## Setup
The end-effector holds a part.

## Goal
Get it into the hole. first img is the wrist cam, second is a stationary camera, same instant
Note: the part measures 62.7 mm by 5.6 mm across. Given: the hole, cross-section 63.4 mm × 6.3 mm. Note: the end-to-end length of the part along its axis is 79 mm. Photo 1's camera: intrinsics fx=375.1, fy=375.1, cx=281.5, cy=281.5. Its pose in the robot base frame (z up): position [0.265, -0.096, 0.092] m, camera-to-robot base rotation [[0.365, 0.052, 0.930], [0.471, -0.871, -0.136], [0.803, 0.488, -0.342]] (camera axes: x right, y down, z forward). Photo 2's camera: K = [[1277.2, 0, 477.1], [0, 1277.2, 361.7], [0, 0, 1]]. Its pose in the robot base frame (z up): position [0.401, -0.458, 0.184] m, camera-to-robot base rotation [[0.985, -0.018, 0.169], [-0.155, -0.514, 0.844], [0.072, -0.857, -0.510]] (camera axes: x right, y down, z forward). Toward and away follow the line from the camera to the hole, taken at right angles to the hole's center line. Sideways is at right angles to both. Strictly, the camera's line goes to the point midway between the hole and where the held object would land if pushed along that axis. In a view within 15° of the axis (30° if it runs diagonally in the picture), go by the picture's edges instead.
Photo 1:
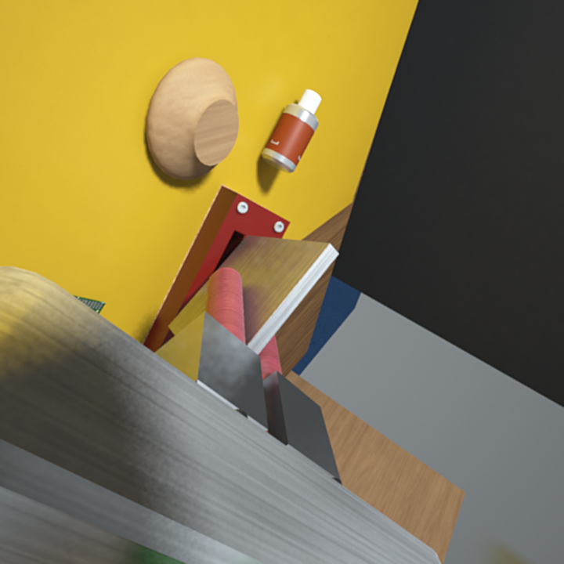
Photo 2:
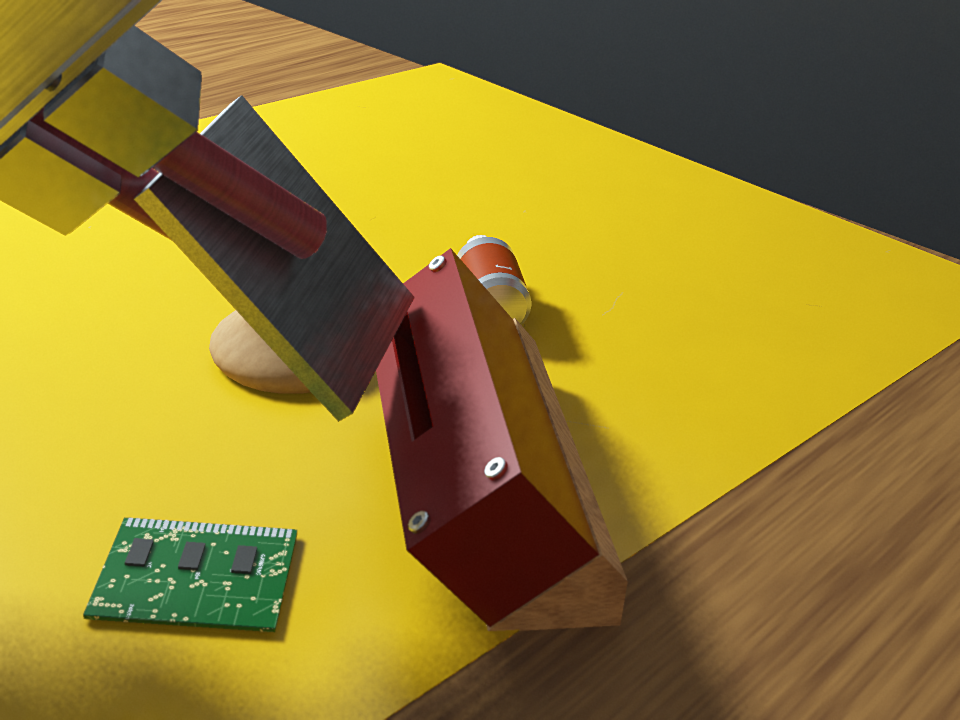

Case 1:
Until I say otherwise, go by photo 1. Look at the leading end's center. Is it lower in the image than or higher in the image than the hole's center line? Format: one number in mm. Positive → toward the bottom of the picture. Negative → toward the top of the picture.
-4.4
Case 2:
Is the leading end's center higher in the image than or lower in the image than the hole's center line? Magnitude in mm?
Higher, 4.4 mm
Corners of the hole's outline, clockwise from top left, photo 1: [234, 230], [244, 235], [193, 334], [183, 331]
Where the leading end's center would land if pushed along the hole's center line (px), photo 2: [397, 374]
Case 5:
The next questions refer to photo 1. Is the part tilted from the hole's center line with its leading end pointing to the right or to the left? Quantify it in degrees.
Left, 5.3 degrees
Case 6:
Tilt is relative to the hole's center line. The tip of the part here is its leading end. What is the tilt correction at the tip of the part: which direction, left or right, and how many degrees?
Right, 5.3°
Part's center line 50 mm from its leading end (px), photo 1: [248, 300]
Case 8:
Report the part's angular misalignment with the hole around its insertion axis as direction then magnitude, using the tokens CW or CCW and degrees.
CW 18.7
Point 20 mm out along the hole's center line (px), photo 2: [366, 326]
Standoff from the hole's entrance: 8.6 mm
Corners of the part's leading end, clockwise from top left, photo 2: [401, 305], [415, 297], [353, 413], [338, 422]
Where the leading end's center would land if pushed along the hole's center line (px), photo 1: [209, 277]
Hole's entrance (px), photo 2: [409, 371]
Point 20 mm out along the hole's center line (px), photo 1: [222, 297]
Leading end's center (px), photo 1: [212, 282]
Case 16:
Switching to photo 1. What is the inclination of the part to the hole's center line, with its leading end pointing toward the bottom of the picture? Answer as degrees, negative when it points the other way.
10.6
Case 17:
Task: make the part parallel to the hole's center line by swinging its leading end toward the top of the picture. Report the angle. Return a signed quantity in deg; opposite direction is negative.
10.6
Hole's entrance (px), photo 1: [213, 284]
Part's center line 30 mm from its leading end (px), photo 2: [311, 278]
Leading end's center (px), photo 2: [379, 355]
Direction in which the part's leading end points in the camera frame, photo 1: [-0.45, -0.15, 0.88]
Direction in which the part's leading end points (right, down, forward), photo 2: [0.62, 0.72, 0.31]
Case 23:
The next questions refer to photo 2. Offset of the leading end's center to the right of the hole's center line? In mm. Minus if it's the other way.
-3.1
